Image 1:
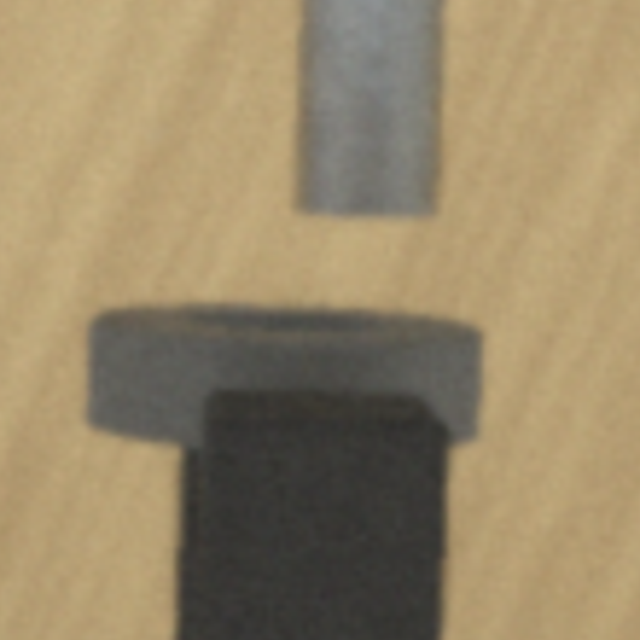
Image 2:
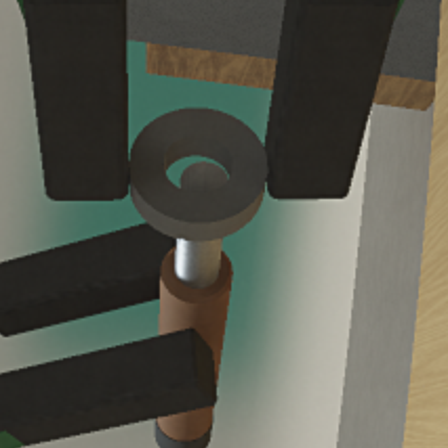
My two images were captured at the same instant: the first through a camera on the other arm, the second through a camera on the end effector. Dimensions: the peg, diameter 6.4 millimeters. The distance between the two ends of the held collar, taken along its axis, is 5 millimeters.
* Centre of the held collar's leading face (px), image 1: (286, 321)
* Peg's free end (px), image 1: (365, 213)
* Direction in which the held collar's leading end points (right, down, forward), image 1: [0.04, -0.99, 0.14]
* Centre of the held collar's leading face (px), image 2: (196, 184)
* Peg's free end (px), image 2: (204, 182)
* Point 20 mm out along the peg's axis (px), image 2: (212, 88)
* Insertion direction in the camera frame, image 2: [-0.03, 0.53, 0.85]
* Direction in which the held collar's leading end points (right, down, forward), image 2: [-0.03, 0.53, 0.85]
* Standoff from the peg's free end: 4.7 mm
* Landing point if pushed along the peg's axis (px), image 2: (195, 203)
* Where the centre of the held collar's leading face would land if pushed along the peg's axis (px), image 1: (290, 213)
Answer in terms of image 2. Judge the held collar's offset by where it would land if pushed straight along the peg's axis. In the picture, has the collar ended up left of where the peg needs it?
Yes
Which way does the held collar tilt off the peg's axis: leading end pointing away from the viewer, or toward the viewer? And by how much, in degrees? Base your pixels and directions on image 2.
0°
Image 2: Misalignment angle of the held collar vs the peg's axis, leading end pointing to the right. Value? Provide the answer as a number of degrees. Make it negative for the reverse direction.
0
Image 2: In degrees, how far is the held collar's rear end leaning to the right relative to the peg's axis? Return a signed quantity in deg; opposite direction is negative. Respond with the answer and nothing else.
0
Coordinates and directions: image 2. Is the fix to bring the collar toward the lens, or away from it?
Away from the lens, 3.5 mm.
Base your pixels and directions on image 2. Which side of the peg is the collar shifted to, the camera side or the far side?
The camera side, 3.5 mm.
